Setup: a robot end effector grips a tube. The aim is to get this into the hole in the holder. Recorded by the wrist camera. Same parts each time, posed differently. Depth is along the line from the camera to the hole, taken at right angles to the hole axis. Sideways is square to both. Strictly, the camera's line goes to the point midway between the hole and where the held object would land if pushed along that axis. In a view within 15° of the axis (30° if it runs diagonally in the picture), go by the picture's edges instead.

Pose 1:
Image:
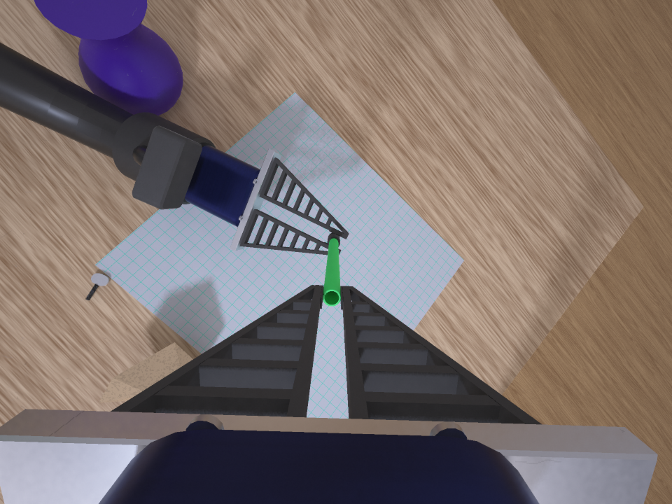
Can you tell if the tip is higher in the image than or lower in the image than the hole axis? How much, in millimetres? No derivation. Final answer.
0 mm
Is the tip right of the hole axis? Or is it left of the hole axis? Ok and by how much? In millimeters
0 mm
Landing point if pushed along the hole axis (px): (333, 242)

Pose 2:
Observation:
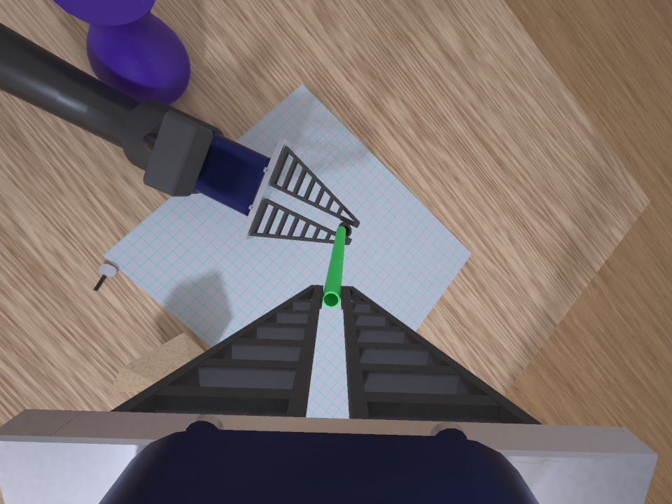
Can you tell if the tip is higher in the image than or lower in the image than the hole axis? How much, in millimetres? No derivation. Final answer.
1 mm higher
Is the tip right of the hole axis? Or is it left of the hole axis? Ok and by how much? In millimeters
3 mm left
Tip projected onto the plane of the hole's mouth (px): (341, 230)

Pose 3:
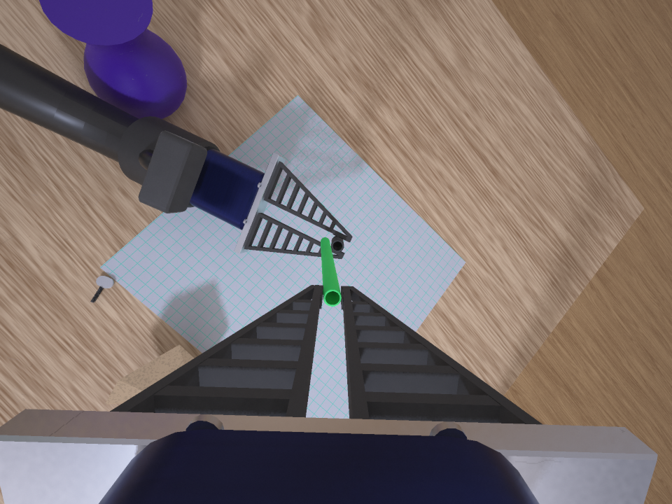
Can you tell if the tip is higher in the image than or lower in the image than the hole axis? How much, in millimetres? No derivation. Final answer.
4 mm higher
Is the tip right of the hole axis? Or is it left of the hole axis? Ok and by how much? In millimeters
10 mm left
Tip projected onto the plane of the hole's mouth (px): (325, 241)

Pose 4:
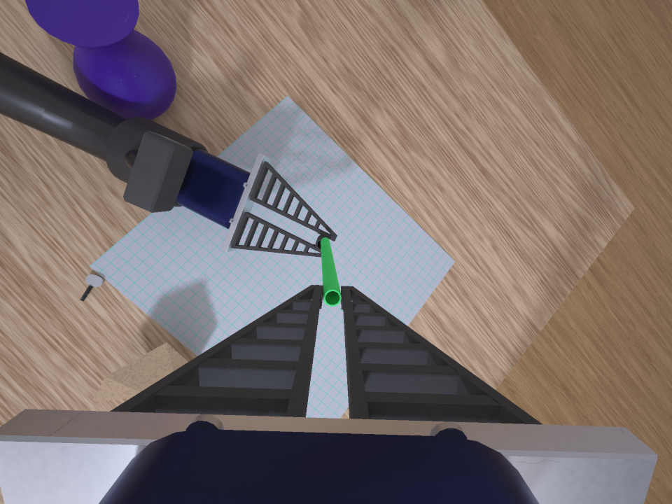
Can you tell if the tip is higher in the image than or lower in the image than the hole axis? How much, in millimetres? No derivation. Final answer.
3 mm higher
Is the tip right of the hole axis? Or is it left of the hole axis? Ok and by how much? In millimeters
3 mm right
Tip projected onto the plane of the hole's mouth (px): (325, 240)

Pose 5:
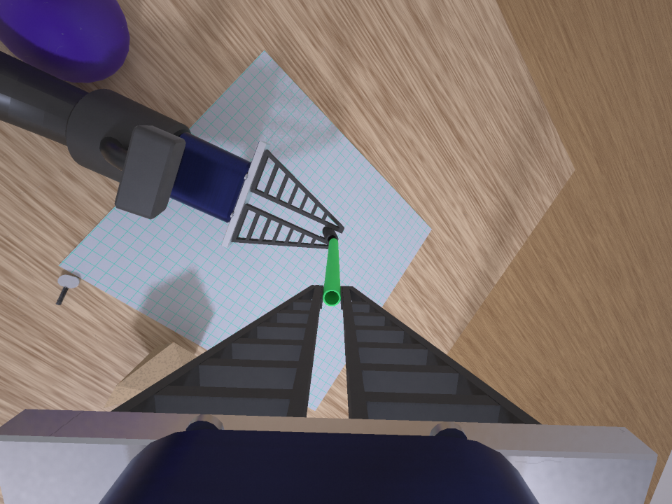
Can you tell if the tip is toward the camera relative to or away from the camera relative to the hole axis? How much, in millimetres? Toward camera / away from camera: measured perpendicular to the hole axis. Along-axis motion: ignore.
0 mm
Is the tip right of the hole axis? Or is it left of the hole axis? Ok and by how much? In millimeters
0 mm
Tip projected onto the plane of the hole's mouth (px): (332, 239)
